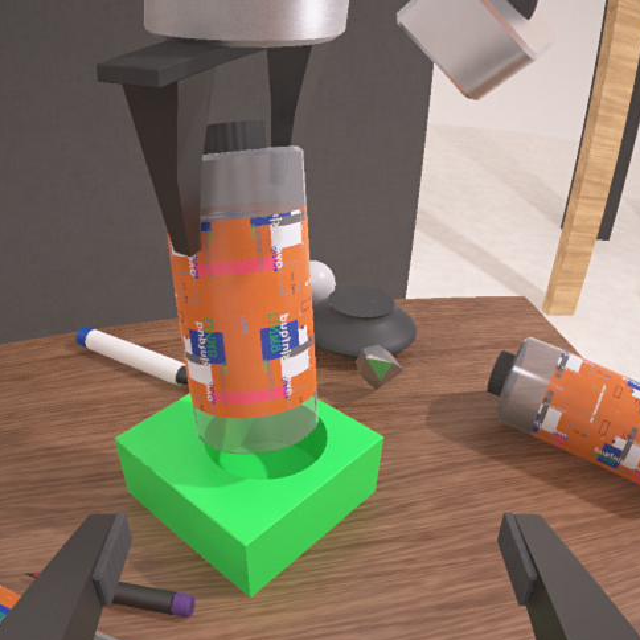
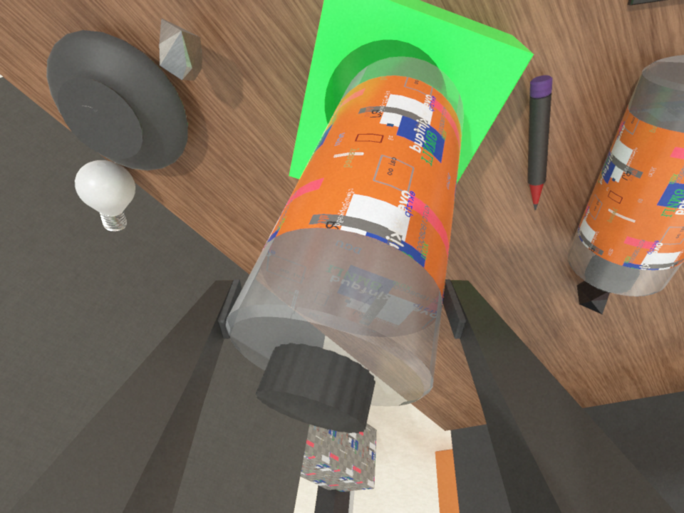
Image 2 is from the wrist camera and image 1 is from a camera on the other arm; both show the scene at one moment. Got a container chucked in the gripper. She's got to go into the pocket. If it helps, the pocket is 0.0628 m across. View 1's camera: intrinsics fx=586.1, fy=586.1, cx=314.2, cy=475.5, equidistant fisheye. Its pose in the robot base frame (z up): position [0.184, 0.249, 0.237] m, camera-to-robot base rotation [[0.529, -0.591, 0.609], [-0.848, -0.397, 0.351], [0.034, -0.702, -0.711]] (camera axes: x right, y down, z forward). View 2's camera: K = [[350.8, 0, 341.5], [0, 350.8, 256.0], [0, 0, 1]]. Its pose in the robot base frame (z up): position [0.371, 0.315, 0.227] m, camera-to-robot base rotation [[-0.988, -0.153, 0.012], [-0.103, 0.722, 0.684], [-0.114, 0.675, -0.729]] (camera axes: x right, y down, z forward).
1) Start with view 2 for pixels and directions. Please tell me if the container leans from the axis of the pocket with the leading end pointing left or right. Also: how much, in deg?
10° right

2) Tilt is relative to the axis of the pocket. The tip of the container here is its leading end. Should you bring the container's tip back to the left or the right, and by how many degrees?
The left, 10°

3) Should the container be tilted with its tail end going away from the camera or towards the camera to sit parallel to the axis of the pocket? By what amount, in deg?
9° towards

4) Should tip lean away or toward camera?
away

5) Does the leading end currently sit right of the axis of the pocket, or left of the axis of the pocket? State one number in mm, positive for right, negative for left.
8

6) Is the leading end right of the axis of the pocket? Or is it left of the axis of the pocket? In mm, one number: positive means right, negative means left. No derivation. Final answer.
8

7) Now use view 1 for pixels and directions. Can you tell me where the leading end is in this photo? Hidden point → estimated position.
(257, 425)

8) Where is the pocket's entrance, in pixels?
(265, 435)

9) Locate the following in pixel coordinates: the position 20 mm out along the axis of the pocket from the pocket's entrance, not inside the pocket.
(264, 404)

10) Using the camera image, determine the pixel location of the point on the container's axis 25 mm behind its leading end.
(252, 377)

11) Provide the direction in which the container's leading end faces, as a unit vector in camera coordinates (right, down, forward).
[0.05, 0.84, 0.54]

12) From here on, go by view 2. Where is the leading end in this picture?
(400, 118)

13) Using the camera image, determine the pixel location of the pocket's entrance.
(384, 109)

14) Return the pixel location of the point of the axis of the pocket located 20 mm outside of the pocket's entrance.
(383, 124)

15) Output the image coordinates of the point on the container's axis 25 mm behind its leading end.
(391, 149)

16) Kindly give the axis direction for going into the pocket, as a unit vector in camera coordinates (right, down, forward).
[0.11, -0.67, 0.73]

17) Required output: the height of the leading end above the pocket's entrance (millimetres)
13

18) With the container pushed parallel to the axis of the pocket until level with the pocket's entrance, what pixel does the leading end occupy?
(400, 108)

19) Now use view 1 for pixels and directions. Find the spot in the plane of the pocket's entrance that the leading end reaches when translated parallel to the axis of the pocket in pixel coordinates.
(258, 445)
